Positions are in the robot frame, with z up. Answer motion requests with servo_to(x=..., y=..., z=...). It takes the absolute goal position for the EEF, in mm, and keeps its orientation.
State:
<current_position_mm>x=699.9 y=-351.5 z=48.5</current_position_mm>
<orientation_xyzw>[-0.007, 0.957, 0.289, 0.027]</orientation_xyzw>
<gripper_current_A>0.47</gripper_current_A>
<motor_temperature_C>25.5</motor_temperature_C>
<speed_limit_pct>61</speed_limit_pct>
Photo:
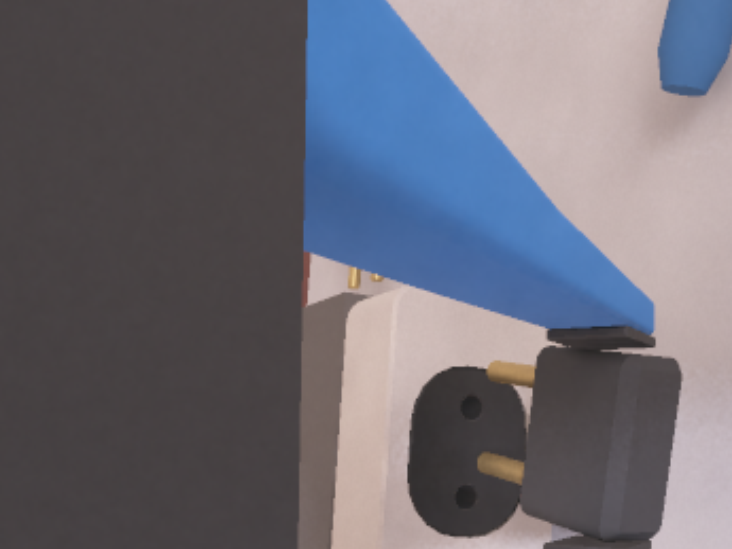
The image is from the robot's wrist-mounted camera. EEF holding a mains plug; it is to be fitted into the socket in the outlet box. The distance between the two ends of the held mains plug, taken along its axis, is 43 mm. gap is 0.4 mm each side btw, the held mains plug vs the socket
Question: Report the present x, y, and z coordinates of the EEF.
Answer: x=699.9 y=-351.5 z=48.5

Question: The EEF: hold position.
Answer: servo_to(x=699.9, y=-351.5, z=48.5)

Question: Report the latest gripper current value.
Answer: 0.47 A
